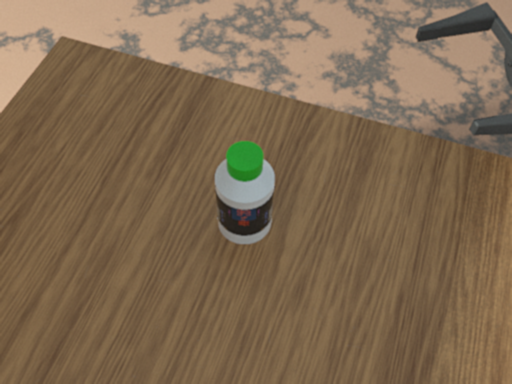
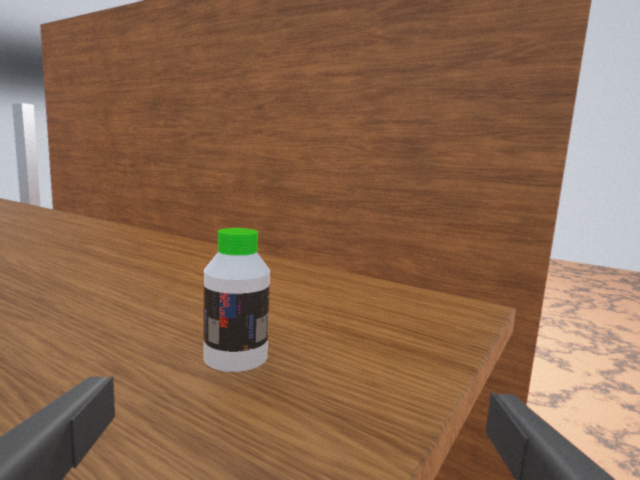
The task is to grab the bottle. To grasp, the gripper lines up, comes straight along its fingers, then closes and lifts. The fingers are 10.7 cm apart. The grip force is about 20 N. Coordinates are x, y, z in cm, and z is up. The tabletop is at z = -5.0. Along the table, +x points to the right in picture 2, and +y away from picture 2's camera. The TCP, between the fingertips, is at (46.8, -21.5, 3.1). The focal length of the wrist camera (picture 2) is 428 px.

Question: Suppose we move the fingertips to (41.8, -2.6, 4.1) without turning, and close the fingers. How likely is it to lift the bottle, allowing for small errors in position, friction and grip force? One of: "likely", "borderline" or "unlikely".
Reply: likely

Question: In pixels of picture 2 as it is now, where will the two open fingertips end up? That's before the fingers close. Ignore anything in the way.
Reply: (168, 234) and (318, 241)

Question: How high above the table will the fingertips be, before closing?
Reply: 9.1 cm

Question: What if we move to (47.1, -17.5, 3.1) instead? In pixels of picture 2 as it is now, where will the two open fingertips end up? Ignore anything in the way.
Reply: (170, 337) and (453, 350)
